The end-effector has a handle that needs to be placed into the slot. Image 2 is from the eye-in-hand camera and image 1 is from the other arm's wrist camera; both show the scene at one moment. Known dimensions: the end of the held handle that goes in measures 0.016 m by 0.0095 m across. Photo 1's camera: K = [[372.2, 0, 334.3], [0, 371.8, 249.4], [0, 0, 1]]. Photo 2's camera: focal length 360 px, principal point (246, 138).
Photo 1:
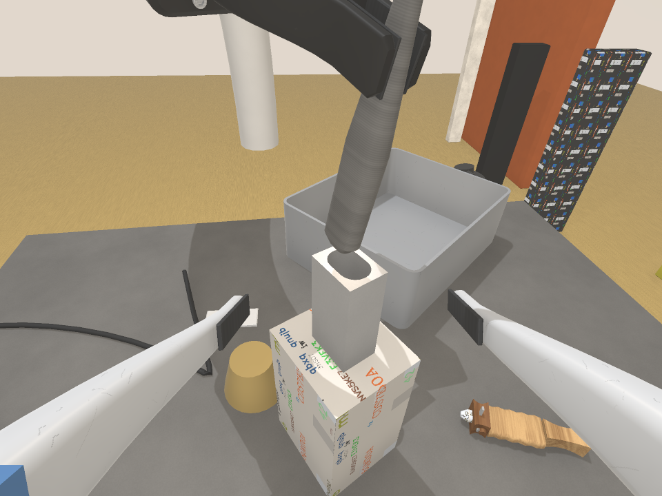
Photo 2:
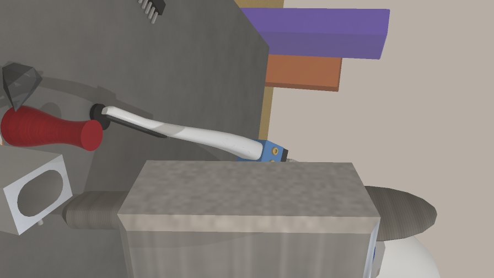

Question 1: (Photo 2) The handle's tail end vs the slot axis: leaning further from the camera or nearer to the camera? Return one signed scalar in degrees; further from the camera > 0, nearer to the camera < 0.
3
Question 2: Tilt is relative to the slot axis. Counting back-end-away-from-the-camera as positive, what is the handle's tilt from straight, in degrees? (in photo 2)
3 degrees
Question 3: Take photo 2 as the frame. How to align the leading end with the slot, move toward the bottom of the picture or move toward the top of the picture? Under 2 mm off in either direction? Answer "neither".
up
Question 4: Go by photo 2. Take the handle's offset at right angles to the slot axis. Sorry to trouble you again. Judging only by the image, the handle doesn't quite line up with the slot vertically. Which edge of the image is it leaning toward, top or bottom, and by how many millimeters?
Bottom, 3.8 mm
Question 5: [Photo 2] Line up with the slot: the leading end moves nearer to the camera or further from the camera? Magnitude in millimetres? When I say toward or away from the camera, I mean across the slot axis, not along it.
nearer, 3.5 mm
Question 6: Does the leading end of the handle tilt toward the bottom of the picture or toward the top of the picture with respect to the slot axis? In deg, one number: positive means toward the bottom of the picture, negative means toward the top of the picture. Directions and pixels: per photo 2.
10
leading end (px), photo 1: (340, 245)
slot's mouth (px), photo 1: (348, 263)
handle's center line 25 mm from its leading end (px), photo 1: (355, 189)
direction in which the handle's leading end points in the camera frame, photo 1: [-0.20, 0.73, 0.65]
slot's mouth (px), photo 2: (41, 192)
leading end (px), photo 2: (70, 209)
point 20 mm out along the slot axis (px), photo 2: (87, 201)
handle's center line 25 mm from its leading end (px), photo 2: (134, 209)
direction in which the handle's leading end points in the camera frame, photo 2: [-0.98, 0.03, 0.19]
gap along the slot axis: 11.5 mm
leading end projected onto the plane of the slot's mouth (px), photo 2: (45, 204)
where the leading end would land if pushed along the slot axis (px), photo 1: (338, 268)
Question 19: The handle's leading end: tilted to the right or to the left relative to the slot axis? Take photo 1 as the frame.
left
